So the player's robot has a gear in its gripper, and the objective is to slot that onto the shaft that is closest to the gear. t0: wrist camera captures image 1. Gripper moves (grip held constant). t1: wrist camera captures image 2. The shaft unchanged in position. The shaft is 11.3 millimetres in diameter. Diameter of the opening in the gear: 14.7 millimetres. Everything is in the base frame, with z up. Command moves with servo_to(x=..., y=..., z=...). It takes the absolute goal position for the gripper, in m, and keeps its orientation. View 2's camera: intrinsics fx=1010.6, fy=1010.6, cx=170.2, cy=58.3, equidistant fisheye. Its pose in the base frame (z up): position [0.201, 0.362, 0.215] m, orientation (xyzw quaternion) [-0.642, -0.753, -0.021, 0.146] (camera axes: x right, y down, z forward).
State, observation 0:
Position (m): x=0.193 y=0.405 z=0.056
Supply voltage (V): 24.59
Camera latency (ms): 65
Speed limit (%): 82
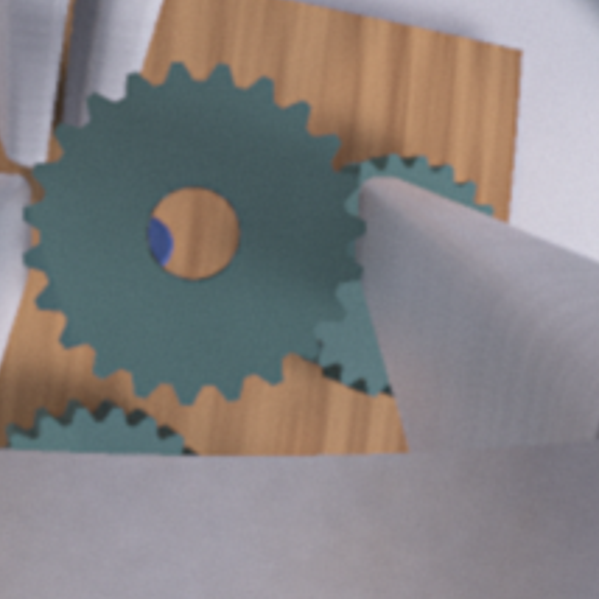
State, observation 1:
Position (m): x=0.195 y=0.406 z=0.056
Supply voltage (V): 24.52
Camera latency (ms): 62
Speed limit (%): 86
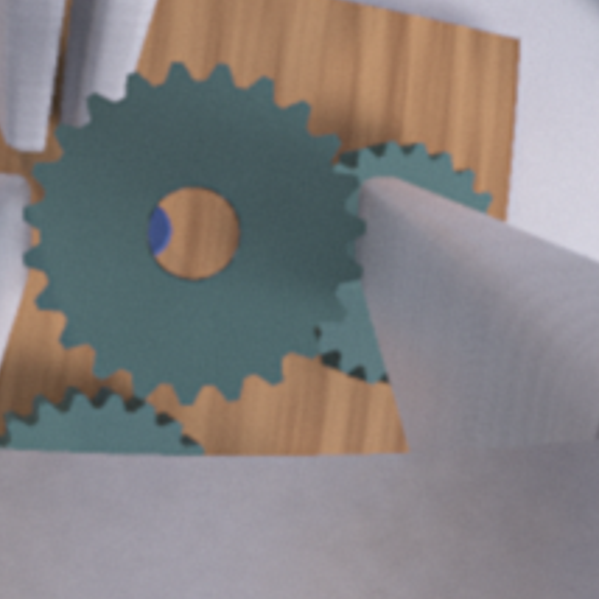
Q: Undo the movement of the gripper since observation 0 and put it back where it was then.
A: servo_to(x=0.193, y=0.405, z=0.056)
